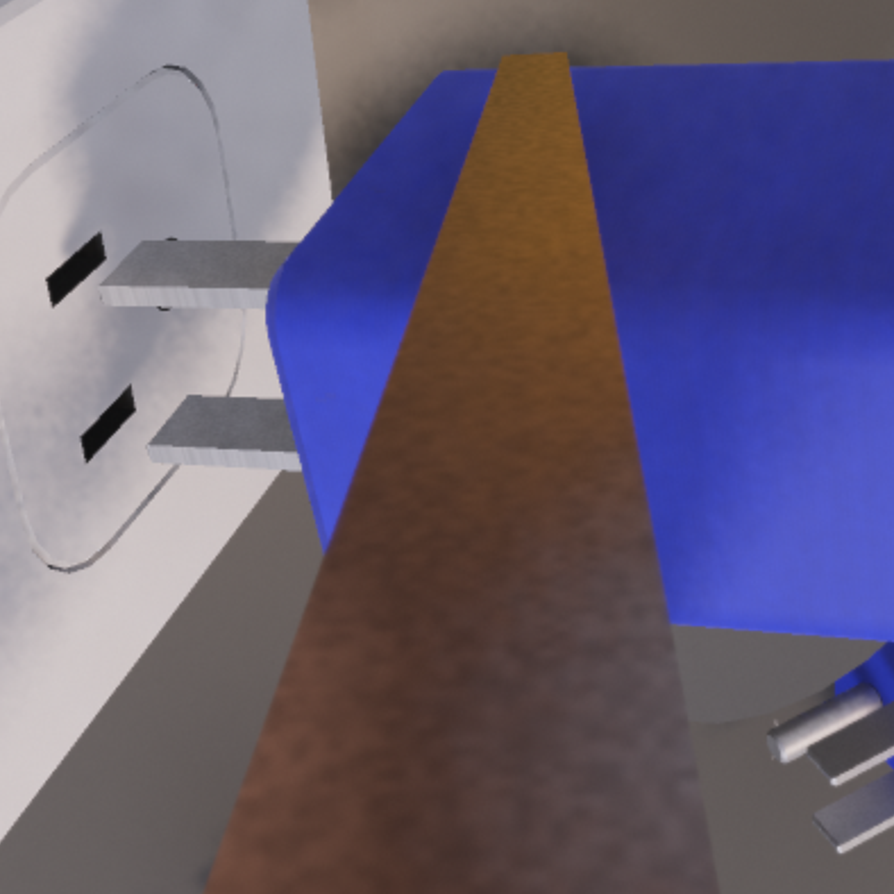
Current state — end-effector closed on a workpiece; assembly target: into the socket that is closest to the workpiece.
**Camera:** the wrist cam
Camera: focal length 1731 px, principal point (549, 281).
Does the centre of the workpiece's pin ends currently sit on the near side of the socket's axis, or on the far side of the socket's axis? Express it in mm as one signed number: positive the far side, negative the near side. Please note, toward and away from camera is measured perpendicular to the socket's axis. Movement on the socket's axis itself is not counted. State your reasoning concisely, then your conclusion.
Tip at (176, 313), socket at (129, 312)
Gap along the axis ≈ 4.3 mm
Pushed straight in, it lands at (124, 307)
Its miss has a component of 6.3 px to the near side
Scale that way ≈ 7.11 px/mm
Offset = 6.3 / 7.11 = 0.9 mm
Answer: -0.9
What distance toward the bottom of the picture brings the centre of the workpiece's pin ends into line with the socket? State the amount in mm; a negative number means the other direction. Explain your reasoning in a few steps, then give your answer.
Tip at (176, 313), socket at (129, 312)
Gap along the axis ≈ 4.3 mm
Pushed straight in, it lands at (124, 307)
Its miss has a component of 4.2 px toward the top of the picture
Scale that way ≈ 13.82 px/mm
Offset = 4.2 / 13.82 = 0.3 mm
Answer: 0.3
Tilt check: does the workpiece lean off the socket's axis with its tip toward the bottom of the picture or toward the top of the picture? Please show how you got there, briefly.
Tip at (176, 313)
30 mm back along its center line: (577, 323)
If it were straight, that would be at (578, 363)
The difference has a component of 39.4 px toward the top of the picture
At about 15.08 px/mm, that's 39.4 / 15.08 = 2.6 mm
Its tail end leans asin(2.6 / 30) = 5° that way, so its tip points toward the bottom of the picture
Answer: Down
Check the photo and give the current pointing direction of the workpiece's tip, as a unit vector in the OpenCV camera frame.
[-0.95, -0.02, 0.31]
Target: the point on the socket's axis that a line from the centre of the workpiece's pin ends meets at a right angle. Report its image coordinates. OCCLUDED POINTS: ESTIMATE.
(182, 318)
